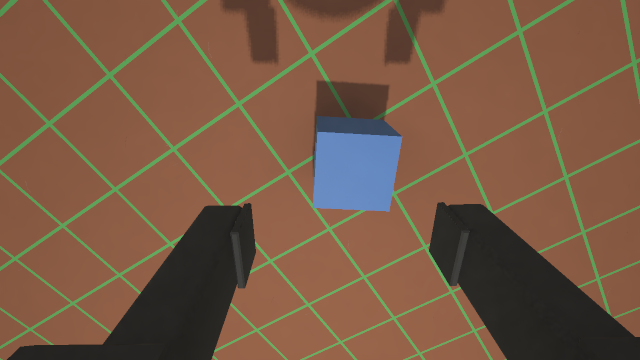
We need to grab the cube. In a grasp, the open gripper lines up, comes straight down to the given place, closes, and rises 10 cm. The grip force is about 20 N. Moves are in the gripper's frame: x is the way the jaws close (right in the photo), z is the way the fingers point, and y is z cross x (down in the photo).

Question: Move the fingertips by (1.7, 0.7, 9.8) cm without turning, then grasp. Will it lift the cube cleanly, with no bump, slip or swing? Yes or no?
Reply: Yes

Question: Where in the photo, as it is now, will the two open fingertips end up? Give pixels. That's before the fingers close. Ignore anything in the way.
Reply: (309, 157) and (401, 157)

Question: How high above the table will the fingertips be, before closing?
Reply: 2.0 cm
